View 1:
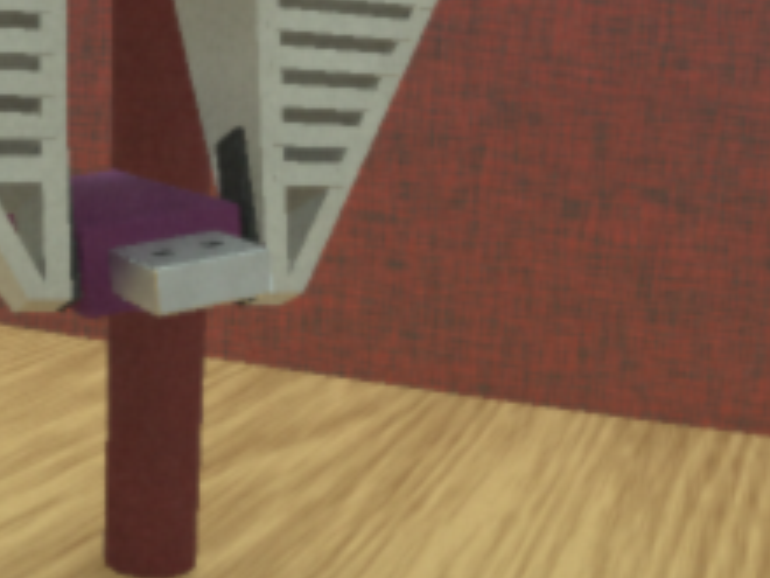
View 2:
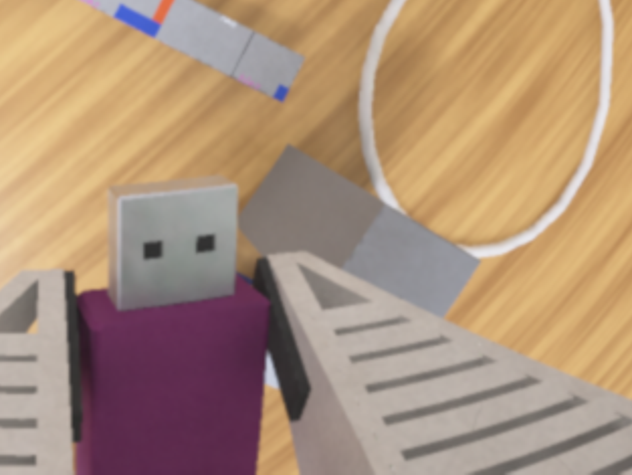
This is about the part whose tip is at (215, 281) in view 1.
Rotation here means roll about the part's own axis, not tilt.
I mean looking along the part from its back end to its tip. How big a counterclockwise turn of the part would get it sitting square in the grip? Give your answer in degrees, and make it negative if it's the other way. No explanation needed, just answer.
9
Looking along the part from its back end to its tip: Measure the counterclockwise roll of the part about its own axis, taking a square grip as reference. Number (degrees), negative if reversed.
-9
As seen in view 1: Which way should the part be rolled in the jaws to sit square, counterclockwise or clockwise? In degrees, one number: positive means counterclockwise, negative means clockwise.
-9
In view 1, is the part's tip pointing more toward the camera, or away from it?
toward
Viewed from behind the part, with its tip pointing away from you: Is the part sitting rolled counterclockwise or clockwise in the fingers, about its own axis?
clockwise
